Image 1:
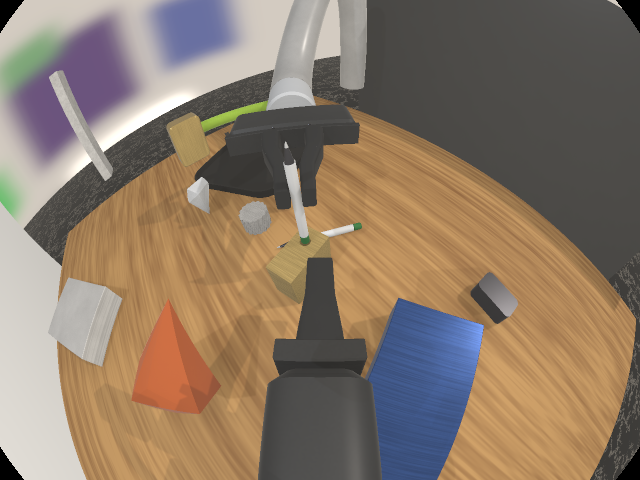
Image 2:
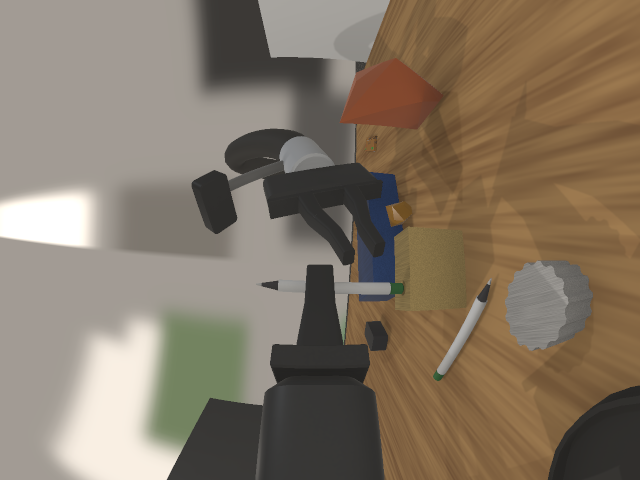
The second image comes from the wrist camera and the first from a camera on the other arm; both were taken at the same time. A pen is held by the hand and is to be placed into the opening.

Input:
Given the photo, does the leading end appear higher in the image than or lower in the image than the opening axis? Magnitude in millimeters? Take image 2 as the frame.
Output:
0 mm
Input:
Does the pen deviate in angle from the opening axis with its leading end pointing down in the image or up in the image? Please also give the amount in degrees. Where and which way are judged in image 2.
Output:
0°
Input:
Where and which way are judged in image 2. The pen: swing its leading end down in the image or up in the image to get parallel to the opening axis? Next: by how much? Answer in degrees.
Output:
0°
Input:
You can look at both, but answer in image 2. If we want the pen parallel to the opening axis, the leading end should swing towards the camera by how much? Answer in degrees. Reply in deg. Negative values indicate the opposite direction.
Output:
0
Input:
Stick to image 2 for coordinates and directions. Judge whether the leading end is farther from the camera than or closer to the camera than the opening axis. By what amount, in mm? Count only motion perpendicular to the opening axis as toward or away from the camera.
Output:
0 mm
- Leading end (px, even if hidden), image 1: (305, 241)
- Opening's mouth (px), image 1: (305, 241)
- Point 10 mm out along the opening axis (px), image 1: (303, 234)
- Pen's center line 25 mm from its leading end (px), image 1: (301, 221)
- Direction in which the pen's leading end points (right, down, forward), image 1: [0.08, 0.60, 0.79]
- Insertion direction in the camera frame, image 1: [0.08, 0.61, 0.79]
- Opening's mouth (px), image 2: (402, 288)
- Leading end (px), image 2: (402, 288)
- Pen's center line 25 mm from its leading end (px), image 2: (365, 288)
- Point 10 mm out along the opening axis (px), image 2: (388, 288)
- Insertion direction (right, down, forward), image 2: [1.00, 0.04, 0.04]
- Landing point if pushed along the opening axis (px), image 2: (402, 288)
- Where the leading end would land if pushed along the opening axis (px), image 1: (305, 241)
